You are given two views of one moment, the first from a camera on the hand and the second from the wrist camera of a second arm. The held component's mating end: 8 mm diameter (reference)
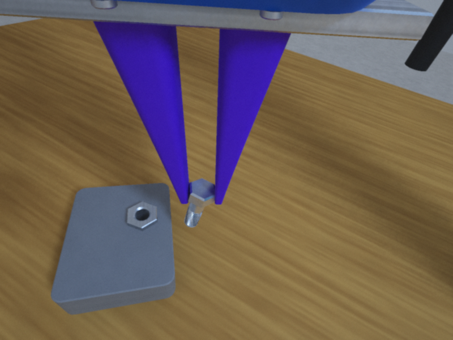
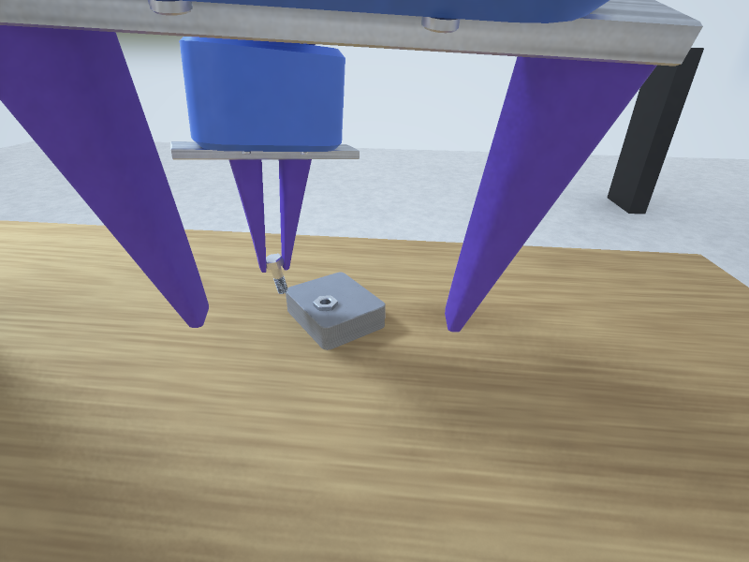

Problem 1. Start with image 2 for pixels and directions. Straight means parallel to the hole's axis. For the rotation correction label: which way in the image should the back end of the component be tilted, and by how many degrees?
Right, 9°
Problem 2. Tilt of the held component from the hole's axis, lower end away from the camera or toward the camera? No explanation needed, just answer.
away
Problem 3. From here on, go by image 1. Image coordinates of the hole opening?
[142, 213]
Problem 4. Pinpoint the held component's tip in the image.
[191, 221]
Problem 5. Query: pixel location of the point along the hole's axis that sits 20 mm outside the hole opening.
[137, 192]
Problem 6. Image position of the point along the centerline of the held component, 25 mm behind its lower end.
[201, 194]
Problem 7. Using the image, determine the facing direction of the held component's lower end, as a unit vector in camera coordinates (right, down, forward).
[-0.30, 0.66, 0.69]
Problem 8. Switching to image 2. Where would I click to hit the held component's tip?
[283, 291]
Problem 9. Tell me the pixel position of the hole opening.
[325, 301]
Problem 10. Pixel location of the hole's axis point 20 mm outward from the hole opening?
[324, 278]
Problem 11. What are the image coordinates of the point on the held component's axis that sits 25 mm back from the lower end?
[274, 263]
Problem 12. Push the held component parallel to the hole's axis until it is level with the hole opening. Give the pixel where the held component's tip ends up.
[284, 302]
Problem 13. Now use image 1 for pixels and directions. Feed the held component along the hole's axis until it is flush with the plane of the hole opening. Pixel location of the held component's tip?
[190, 230]
